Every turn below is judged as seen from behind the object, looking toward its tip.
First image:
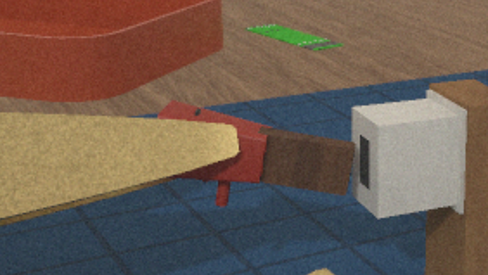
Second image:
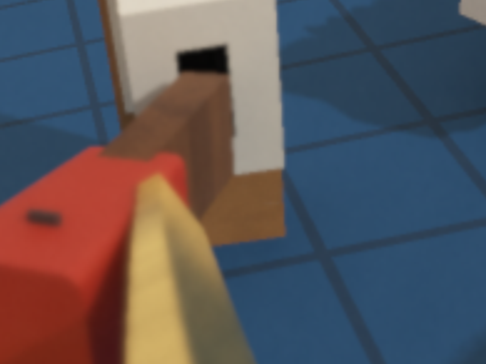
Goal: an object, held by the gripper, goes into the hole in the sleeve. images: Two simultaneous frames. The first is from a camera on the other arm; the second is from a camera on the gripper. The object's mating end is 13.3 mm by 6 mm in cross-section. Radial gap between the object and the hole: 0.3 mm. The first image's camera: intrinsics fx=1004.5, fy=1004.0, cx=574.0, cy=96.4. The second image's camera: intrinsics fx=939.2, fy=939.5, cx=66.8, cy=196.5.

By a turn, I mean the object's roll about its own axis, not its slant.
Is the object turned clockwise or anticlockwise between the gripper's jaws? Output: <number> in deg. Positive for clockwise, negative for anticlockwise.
29
